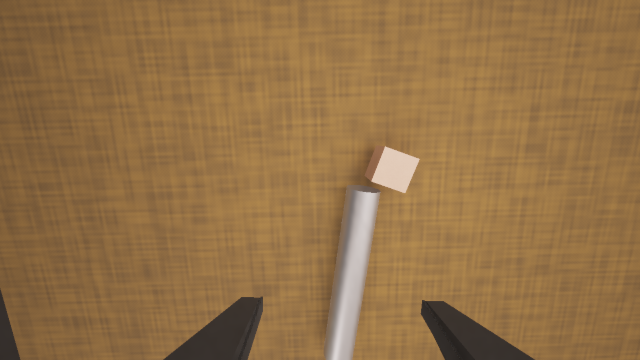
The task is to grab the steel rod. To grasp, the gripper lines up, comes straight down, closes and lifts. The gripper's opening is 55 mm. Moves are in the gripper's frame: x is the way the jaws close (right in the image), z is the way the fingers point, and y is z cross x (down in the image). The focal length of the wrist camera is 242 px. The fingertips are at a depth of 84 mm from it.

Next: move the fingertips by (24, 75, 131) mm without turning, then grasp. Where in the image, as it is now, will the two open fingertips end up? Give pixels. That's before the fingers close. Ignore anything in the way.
(320, 280) and (379, 281)

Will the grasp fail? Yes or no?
No

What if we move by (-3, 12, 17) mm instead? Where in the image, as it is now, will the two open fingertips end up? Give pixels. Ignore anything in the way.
(264, 302) and (394, 305)
